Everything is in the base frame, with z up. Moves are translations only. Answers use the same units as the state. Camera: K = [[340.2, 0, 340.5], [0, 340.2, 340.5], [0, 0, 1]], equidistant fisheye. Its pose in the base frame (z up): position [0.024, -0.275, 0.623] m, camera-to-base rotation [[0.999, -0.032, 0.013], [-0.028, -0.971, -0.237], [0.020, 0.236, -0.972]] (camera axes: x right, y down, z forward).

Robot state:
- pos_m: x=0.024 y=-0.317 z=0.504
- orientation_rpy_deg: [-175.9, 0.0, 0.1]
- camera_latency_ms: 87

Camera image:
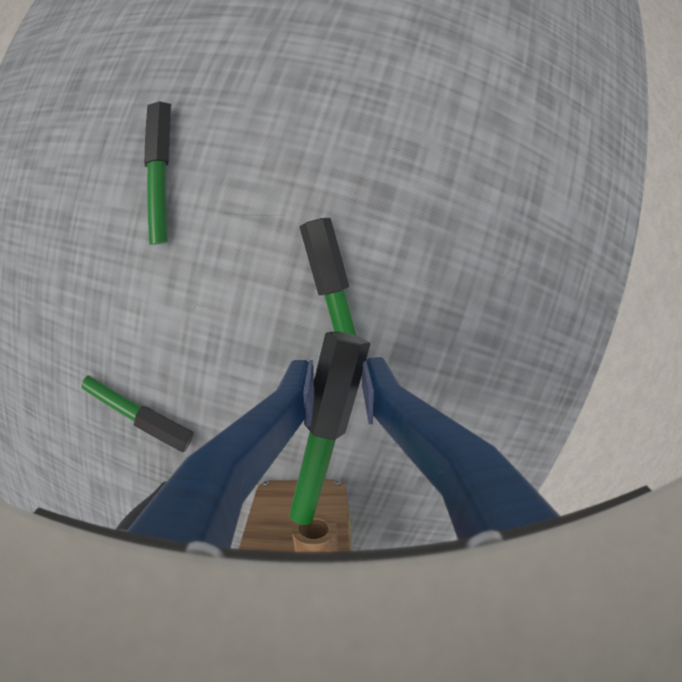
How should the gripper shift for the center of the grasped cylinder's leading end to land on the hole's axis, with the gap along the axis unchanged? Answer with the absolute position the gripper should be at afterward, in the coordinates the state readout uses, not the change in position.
x=0.030 y=-0.317 z=0.508
